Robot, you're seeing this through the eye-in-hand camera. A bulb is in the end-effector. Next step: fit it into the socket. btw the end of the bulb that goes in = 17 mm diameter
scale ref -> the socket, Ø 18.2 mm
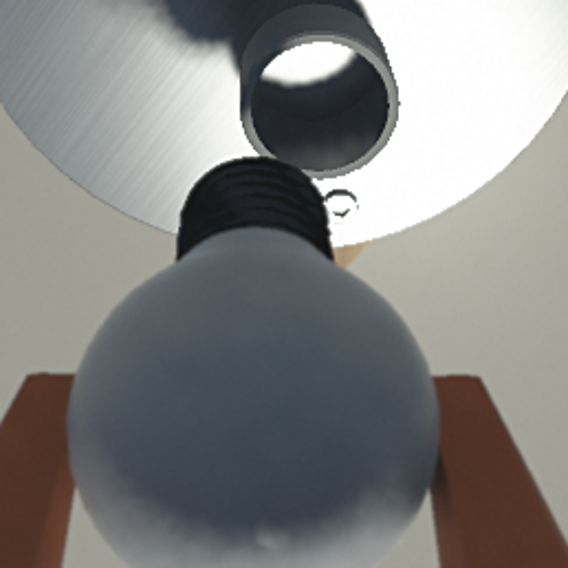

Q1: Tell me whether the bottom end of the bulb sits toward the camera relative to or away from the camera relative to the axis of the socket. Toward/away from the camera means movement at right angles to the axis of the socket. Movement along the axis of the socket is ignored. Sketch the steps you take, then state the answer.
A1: Leading end at (254, 219), socket at (320, 108)
Gap along the axis ≈ 23.4 mm
Pushed straight in, it lands at (255, 134)
Its miss has a component of 20.5 px away from the camera
Scale that way ≈ 7.0 px/mm
Offset = 20.5 / 7.0 = 2.9 mm
Final answer: Away
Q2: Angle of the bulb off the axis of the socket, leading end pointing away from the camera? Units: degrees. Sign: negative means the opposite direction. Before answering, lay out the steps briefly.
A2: If it were straight, the bulb would be seen about 29° from end-on
It's seen about 29° from end-on
Its rear end leans 29 - 29 = 0°
Final answer: 0
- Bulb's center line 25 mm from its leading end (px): (254, 351)
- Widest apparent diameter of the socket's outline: 139 px
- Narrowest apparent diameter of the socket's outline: 127 px
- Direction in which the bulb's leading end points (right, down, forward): [0.06, -0.39, 0.92]
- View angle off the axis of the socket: 23°
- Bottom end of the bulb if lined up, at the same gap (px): (332, 191)
